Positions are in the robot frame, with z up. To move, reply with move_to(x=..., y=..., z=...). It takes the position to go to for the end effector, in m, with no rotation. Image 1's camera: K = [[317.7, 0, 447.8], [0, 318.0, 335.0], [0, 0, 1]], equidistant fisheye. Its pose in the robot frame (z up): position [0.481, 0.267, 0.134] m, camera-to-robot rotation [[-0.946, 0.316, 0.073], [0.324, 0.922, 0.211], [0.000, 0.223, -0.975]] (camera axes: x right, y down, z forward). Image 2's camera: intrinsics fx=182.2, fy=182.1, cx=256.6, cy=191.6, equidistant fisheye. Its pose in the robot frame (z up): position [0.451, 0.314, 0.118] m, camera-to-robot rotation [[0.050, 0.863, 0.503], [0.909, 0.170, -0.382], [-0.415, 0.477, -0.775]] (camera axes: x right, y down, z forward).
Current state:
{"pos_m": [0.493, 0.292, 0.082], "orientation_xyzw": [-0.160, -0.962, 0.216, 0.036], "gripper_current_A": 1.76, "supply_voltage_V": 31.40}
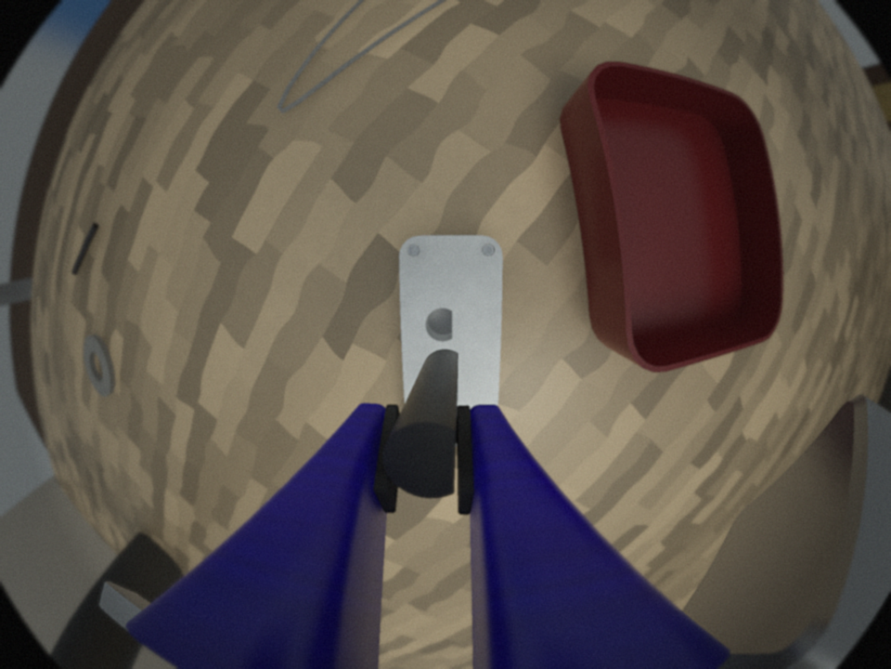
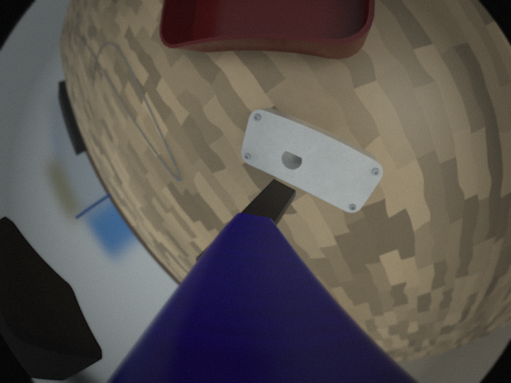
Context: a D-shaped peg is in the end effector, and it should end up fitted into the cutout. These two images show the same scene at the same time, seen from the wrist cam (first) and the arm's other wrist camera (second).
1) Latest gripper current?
1.76 A

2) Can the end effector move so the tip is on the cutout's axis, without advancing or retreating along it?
move_to(x=0.492, y=0.286, z=0.082)

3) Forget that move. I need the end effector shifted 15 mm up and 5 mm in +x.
move_to(x=0.498, y=0.292, z=0.097)
